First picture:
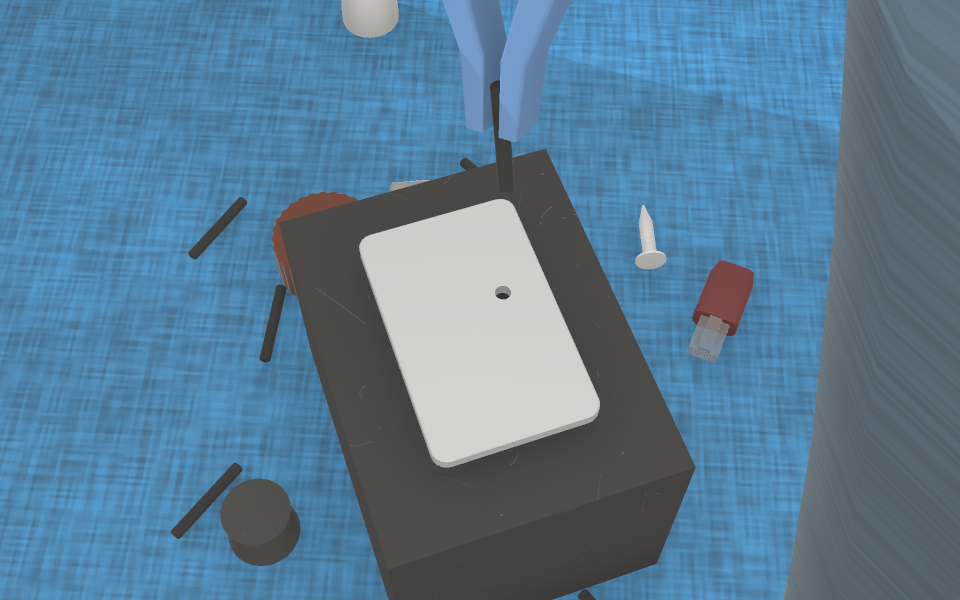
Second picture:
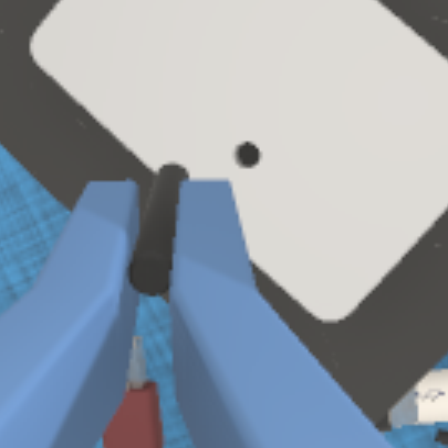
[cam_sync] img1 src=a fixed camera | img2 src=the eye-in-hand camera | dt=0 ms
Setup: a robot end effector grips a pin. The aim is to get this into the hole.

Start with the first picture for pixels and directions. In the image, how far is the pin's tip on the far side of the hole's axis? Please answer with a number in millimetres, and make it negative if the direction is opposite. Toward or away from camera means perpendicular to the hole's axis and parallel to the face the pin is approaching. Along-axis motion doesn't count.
-0.1
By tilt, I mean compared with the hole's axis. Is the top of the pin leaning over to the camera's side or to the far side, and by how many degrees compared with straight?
To the far side, 14.4 degrees.
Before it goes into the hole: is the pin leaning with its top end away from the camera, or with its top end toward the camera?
away
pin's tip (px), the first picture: (506, 188)
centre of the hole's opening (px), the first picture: (502, 292)
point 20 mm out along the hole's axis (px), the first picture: (504, 257)
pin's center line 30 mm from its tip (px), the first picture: (499, 95)
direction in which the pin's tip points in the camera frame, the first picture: [0.07, 0.71, 0.70]
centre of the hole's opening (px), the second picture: (246, 155)
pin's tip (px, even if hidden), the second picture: (172, 178)
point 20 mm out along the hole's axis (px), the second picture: (225, 162)
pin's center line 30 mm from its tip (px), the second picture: (154, 263)
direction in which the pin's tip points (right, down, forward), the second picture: [0.02, -0.15, 0.99]
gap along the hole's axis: 53.6 mm
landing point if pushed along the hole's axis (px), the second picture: (246, 154)
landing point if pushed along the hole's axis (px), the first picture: (502, 292)
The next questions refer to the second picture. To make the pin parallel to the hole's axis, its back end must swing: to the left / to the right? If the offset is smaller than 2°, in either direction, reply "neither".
left
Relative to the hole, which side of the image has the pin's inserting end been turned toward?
Left
